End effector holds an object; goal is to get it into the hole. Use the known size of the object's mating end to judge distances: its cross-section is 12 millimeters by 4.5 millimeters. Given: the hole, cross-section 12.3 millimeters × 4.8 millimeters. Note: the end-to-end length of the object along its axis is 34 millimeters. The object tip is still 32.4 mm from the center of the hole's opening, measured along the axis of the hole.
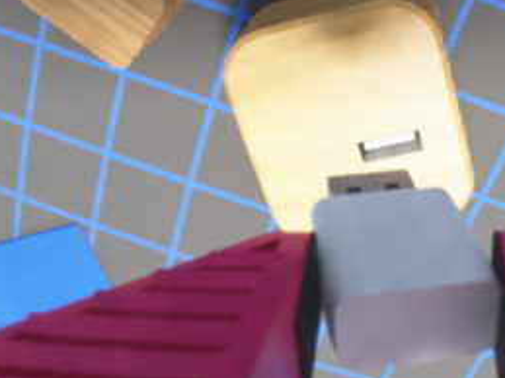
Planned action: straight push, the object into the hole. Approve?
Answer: No. Tilt the object's rear end 11° to the left and 4° further from the camera, pivoting on its tip. Turn it 14° anticlockwise, as seen from its rear end. Move the object 3.4 mm to the right and 9.6 mm further from the camera. Then guide it straight in.
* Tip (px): (367, 185)
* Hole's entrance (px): (390, 146)
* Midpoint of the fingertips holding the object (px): (404, 270)
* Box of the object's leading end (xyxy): [325, 167, 407, 203]
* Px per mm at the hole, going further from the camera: 4.7
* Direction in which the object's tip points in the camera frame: [-0.20, -0.43, 0.88]
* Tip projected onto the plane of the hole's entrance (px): (375, 99)
